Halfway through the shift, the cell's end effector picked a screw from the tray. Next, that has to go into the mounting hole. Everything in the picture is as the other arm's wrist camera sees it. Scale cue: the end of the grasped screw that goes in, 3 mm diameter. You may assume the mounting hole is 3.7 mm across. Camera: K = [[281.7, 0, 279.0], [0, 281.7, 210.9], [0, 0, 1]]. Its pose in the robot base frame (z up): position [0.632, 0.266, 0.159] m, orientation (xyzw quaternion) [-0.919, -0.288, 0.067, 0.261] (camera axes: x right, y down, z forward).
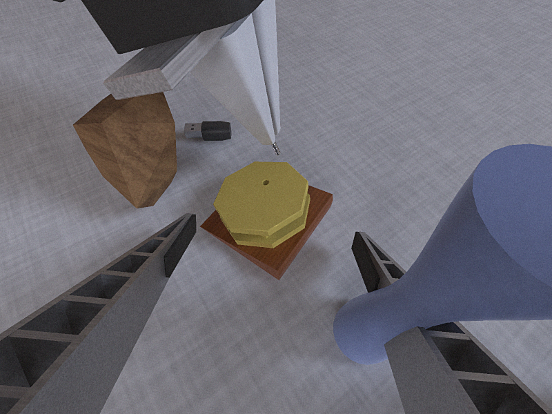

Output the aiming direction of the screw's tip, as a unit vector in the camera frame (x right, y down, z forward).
[0.32, 0.53, 0.78]
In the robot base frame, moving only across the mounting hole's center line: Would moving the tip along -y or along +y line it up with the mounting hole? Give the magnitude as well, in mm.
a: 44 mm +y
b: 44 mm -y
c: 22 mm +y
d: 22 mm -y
d
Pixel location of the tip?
(278, 153)
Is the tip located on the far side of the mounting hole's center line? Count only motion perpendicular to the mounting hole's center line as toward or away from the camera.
Yes
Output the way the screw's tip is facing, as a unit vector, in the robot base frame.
[0.31, 0.15, -0.94]
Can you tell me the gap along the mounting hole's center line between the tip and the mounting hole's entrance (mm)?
0 mm
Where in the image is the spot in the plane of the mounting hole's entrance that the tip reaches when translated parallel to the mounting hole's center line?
(278, 154)
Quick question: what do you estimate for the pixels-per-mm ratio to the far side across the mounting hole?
1.3
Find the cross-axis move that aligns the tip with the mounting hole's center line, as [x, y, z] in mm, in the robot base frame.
[6.7, -22.1, 1.6]
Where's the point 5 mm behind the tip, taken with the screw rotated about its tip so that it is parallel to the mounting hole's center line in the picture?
(276, 147)
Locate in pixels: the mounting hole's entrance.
(265, 182)
